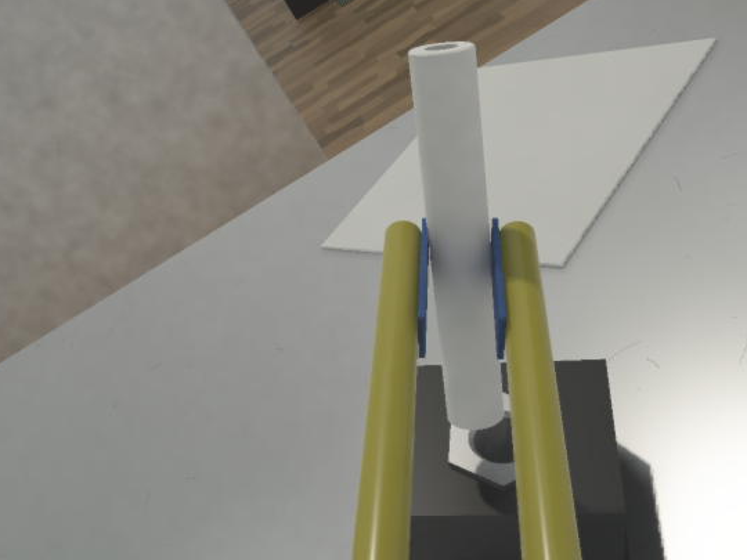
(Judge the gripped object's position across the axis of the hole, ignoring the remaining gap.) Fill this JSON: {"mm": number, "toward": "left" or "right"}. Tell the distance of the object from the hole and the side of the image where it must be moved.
{"mm": 5.5, "toward": "right"}
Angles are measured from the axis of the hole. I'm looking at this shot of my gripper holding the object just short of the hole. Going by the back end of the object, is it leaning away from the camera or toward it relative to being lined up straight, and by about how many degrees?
Away from the camera, 16°
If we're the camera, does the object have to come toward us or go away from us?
away from us
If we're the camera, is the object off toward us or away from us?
toward us
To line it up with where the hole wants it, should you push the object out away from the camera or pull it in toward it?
Push out
